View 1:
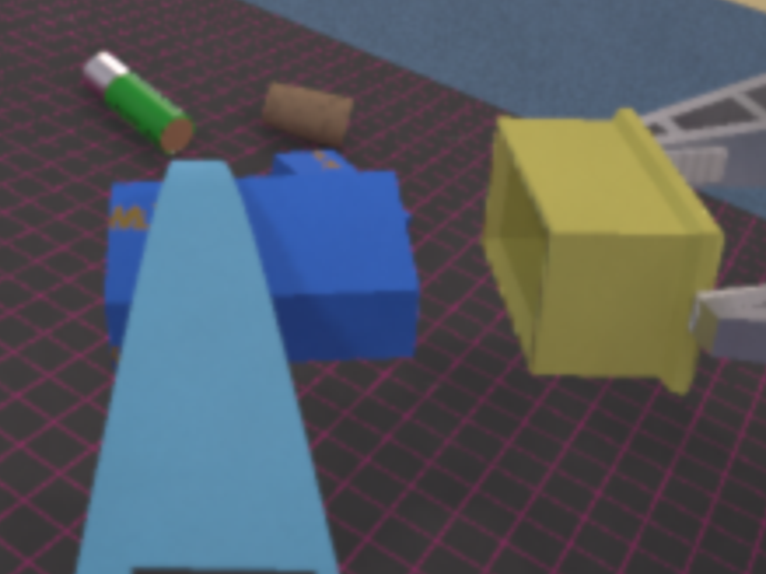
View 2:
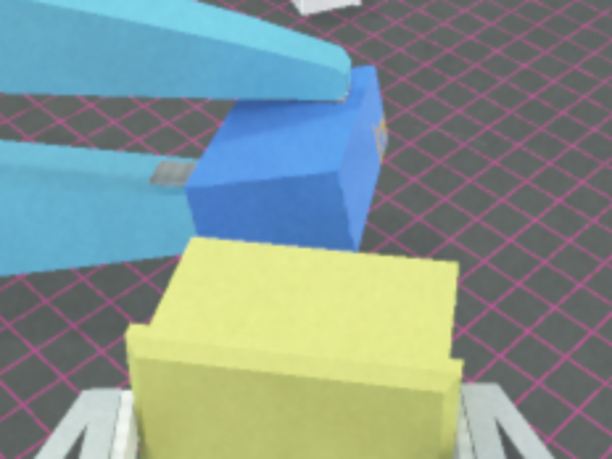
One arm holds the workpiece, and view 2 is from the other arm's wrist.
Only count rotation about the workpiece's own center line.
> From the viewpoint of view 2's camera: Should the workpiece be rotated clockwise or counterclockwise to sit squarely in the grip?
clockwise

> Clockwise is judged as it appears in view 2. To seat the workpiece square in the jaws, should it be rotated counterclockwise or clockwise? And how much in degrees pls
clockwise, 11 deg
